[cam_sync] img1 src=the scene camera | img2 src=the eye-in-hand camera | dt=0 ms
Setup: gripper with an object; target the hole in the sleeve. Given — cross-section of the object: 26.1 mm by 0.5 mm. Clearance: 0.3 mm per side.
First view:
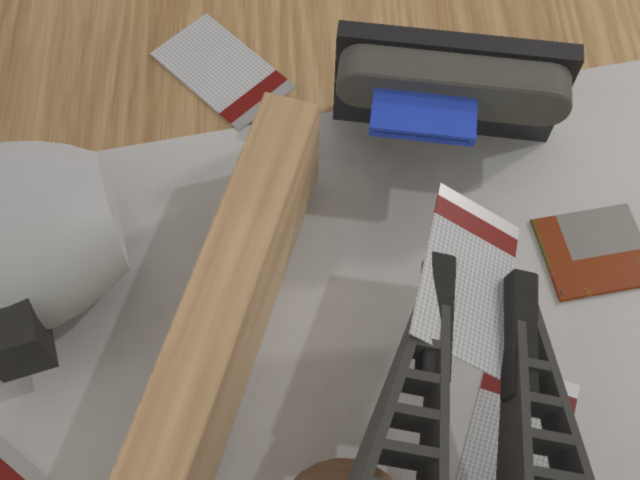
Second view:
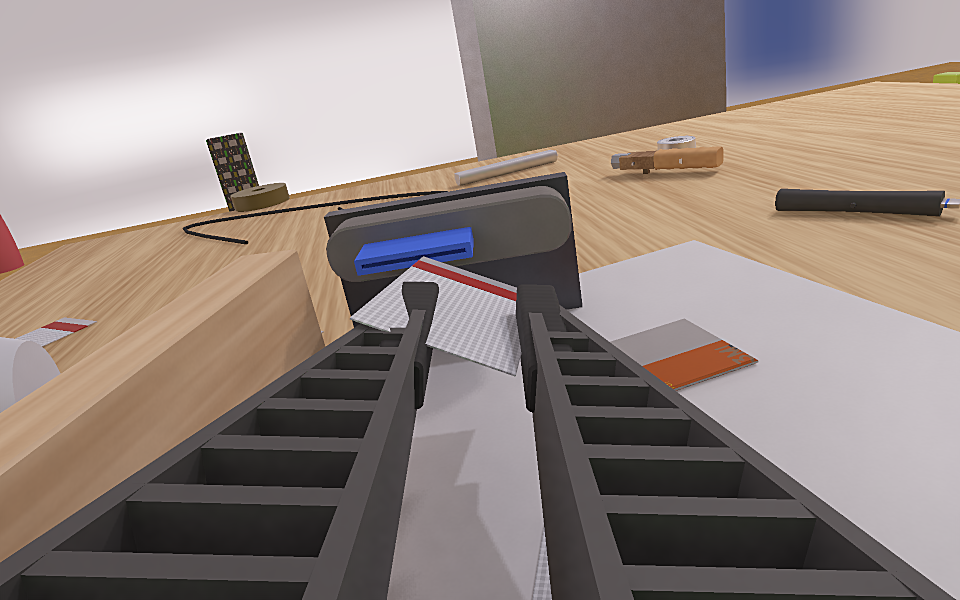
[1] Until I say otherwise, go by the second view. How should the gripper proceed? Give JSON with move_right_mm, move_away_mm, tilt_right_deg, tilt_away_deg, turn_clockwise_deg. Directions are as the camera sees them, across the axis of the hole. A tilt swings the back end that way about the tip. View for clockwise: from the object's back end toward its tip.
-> {"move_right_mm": -15.8, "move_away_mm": 5.8, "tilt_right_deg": 9, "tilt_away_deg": 5, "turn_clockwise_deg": -26}
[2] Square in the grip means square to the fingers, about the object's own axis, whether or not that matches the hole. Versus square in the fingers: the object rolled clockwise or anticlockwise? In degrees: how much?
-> 15 degrees clockwise
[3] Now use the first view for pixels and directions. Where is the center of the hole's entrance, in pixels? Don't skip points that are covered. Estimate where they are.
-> (421, 137)
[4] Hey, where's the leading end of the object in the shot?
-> (480, 206)
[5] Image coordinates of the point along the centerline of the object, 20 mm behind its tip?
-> (470, 266)
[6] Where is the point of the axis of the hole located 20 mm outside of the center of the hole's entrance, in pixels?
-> (416, 198)
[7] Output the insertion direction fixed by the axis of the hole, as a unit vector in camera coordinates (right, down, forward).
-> [0.13, -0.88, 0.46]
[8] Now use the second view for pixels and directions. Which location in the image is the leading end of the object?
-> (479, 276)
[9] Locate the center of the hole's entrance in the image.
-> (413, 258)
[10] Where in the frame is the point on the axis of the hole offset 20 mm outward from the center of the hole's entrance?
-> (403, 287)
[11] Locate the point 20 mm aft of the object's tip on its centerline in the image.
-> (463, 300)
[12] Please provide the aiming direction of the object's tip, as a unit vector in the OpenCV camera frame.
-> [0.15, -0.26, 0.95]
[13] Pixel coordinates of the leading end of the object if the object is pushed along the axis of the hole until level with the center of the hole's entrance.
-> (479, 248)
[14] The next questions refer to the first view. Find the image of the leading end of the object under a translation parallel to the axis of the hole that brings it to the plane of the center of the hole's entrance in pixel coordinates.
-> (482, 144)
